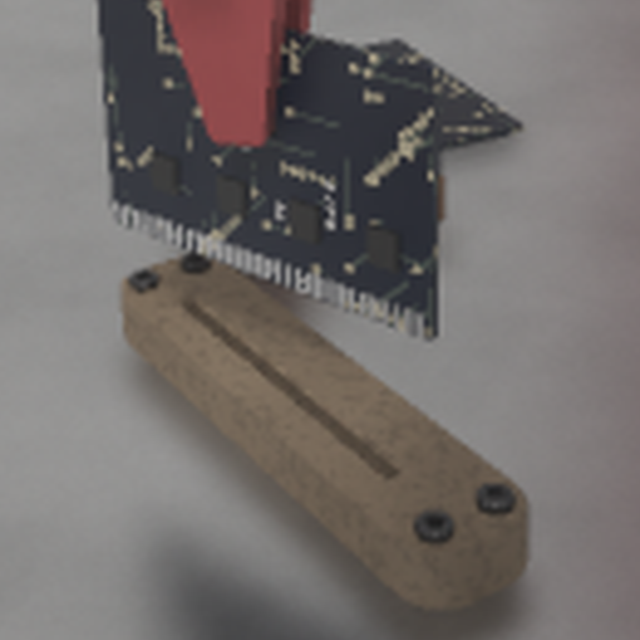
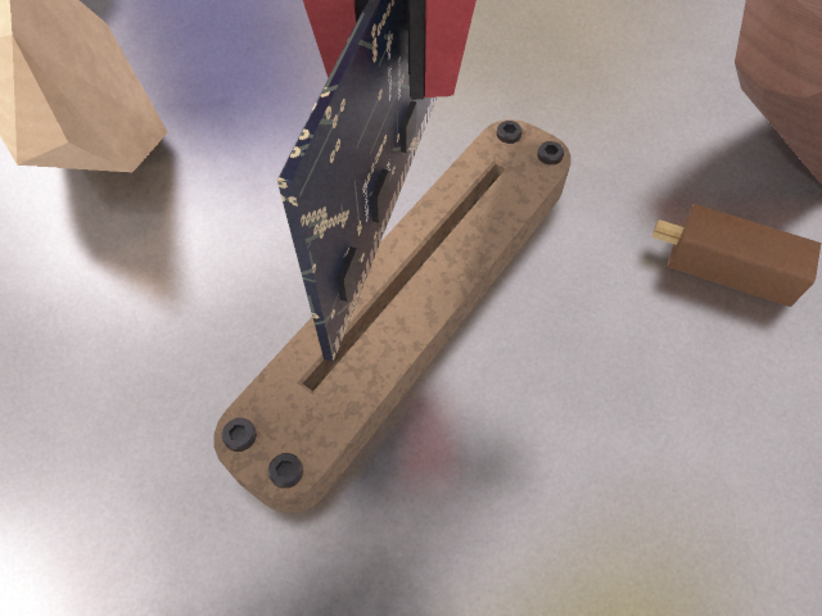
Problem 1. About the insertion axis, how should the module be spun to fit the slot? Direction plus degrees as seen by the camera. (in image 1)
CW 19°
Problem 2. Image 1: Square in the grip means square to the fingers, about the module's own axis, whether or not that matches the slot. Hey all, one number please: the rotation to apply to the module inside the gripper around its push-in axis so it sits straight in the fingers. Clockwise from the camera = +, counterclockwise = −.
-19°
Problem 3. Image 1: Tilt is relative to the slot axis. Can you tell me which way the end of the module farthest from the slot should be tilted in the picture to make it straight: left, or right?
Left
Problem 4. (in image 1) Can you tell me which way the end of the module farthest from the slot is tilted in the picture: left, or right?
Right
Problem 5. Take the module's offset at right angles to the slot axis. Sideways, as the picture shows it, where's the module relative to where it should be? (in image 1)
Too far left
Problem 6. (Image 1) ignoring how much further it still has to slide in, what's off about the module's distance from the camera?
it's too close
